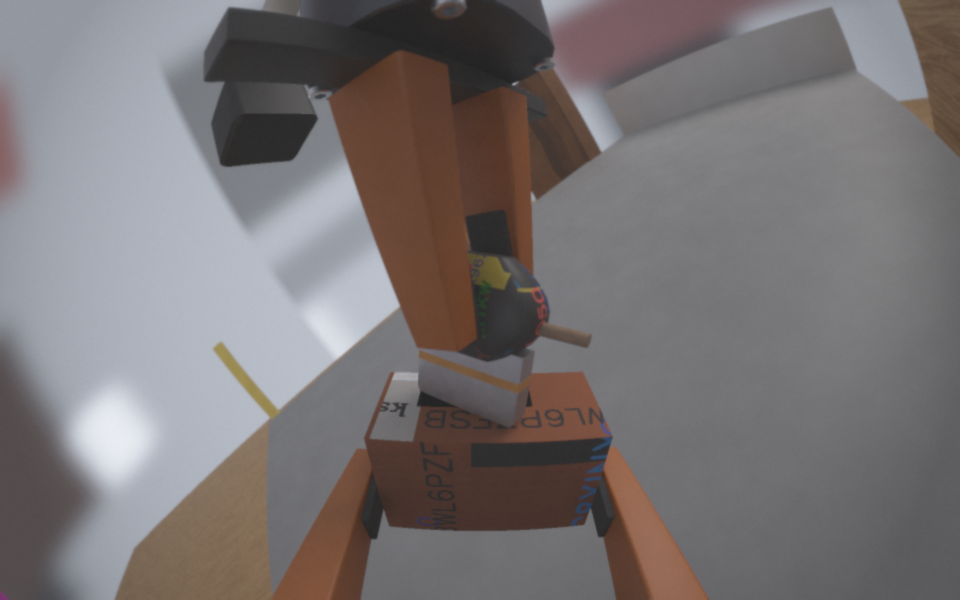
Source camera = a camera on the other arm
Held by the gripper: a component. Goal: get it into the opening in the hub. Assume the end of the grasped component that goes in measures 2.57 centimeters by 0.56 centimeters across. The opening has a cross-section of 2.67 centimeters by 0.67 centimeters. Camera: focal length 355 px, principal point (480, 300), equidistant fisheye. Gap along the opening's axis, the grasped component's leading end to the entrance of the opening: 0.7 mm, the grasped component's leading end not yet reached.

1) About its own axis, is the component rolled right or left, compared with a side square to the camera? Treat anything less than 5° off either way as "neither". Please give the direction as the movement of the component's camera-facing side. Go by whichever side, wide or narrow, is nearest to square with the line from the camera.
left
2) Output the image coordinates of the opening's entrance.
(474, 398)
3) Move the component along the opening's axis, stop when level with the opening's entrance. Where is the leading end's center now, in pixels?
(468, 406)
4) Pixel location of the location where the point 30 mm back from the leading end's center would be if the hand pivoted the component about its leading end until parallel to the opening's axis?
(466, 276)
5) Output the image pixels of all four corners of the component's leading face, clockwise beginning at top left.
(420, 390), (434, 383), (521, 417), (509, 427)
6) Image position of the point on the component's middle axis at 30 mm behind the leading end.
(480, 273)
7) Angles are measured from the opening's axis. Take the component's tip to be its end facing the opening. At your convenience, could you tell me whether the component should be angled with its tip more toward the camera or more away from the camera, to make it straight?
Away
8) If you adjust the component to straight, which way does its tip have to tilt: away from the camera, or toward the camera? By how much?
Away from the camera, 8 degrees
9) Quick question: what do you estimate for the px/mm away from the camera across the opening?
2.5
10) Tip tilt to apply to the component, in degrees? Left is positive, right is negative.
-6°
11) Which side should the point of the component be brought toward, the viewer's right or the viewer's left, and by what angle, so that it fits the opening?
The viewer's right, 6°
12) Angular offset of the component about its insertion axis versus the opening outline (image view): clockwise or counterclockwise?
clockwise
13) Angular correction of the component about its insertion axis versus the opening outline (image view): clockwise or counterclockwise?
counterclockwise
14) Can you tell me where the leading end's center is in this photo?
(468, 404)
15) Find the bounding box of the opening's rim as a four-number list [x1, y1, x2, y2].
[416, 390, 532, 406]
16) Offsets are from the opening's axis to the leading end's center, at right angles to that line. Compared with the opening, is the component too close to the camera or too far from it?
Too close
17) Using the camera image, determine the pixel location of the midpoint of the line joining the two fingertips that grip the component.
(482, 323)
